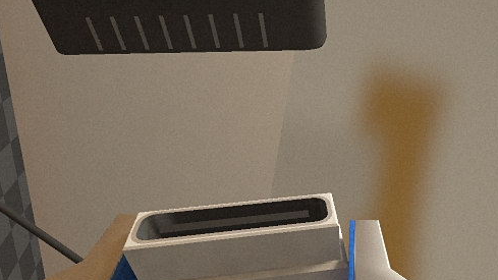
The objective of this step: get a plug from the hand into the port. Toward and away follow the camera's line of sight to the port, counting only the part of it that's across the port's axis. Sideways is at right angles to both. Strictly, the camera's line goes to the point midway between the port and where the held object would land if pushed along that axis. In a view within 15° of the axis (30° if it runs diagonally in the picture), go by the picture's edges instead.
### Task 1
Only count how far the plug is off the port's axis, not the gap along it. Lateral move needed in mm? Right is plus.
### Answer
-0.8 mm
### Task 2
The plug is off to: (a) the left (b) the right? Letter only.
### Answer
b
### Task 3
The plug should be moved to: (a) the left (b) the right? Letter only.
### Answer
a
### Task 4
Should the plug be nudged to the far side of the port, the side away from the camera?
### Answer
Yes
